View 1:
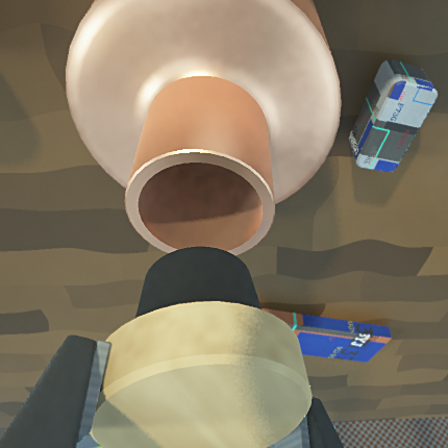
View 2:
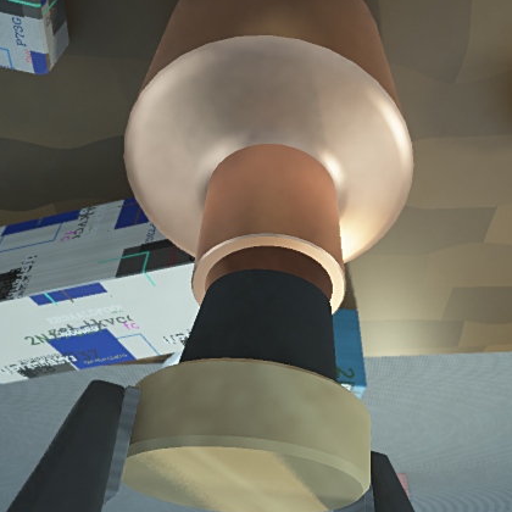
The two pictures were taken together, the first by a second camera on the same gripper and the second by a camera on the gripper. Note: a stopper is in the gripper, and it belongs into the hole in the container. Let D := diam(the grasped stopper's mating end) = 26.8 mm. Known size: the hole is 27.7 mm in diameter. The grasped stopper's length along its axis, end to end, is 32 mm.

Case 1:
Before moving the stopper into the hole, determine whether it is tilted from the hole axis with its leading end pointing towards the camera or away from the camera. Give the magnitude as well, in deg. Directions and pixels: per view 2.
Towards, 5.5°
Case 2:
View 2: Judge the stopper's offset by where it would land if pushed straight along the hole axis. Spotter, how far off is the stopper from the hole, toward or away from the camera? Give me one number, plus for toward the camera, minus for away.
+10.0 mm
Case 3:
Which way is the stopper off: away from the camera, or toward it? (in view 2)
toward
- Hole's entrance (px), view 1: (201, 213)
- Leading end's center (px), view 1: (199, 285)
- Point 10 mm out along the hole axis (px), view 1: (199, 245)
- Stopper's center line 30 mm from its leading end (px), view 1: (204, 412)
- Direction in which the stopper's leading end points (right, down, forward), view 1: [-0.17, -0.68, 0.71]
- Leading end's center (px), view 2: (269, 308)
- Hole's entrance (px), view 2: (269, 291)
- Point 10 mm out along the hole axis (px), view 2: (268, 328)
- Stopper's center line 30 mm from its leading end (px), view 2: (244, 474)
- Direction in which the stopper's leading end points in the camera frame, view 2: [0.04, -0.80, 0.60]
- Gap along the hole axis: 13.0 mm
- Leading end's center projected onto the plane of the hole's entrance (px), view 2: (270, 259)
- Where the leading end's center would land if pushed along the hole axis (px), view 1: (202, 243)
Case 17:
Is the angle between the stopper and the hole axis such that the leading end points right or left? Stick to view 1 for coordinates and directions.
Left
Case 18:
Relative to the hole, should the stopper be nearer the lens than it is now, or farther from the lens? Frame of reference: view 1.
Nearer
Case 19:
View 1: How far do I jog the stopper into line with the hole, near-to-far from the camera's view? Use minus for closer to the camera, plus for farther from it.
-10.0 mm
